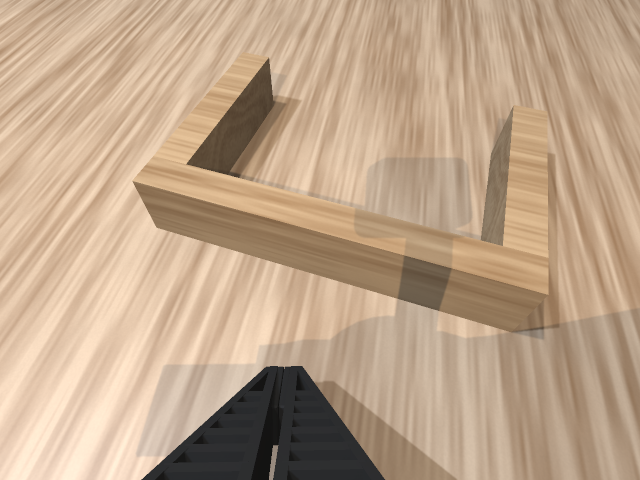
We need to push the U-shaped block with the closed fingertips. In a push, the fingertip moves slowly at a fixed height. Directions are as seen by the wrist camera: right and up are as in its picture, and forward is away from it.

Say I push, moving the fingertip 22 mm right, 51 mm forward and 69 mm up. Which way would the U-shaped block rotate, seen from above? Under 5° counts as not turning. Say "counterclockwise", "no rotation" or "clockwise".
no rotation

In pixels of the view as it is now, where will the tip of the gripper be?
[340, 197]

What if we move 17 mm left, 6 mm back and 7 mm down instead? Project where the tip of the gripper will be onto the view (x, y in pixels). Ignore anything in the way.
[229, 409]

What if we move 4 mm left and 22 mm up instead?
[273, 319]

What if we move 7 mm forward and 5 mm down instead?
[286, 388]
